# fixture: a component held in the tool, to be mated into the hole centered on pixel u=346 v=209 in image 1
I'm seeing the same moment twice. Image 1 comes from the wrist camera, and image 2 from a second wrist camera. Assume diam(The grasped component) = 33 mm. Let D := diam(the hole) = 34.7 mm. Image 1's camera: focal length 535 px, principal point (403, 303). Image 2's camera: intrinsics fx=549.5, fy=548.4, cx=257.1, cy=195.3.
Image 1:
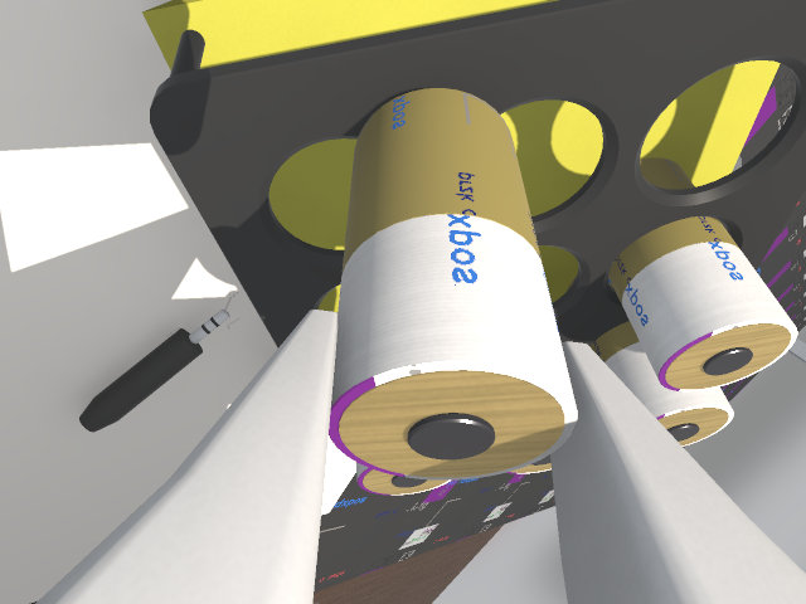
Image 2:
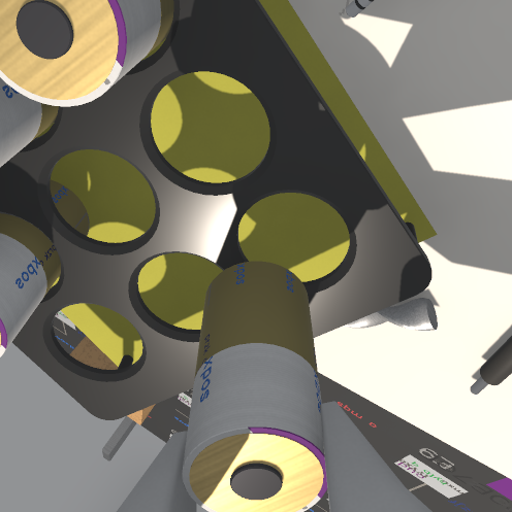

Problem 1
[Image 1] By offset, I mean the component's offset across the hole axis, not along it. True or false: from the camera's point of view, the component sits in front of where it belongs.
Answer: True
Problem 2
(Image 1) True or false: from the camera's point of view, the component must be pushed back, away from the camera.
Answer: True
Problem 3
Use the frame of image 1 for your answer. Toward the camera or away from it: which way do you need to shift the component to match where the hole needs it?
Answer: Away
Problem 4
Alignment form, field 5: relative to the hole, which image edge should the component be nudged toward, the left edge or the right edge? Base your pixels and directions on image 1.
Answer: Left edge
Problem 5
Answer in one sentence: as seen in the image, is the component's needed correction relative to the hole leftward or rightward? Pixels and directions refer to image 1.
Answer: Its needed correction is leftward.
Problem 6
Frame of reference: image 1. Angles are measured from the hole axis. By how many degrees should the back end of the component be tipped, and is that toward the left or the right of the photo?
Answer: 7°, toward the right.
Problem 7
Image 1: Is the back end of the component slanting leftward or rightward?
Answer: It slants leftward.
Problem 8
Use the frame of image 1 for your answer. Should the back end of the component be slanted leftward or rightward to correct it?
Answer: It should be slanted rightward.
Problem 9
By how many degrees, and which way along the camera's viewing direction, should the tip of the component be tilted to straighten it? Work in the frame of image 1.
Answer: 3° toward the camera
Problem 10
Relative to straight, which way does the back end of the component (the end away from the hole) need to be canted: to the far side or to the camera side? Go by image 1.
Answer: Far side
